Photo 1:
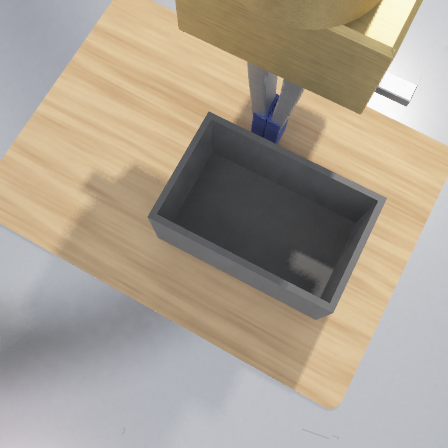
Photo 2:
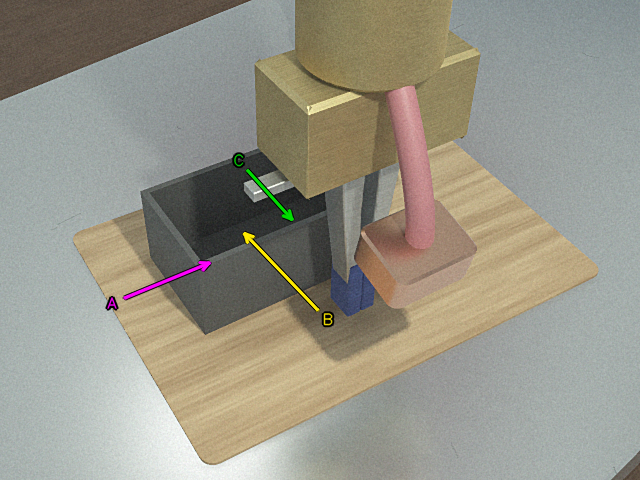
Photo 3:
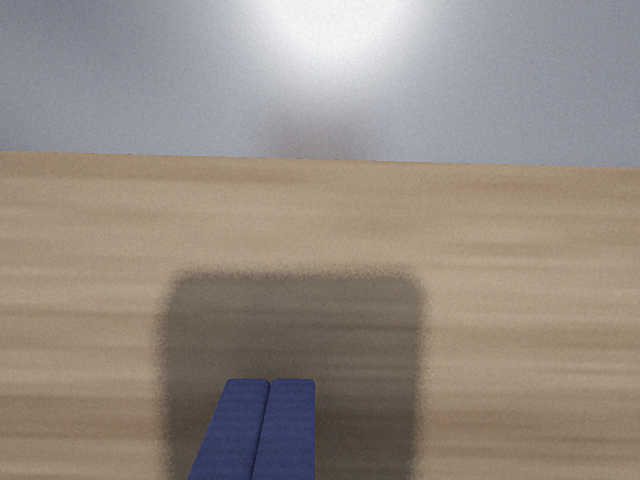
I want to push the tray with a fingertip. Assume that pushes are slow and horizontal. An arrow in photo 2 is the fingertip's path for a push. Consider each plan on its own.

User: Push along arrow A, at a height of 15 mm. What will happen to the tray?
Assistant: It slides along with almost no turn.

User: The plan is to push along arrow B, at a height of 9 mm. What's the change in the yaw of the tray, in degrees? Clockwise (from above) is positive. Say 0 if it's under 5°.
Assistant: 0
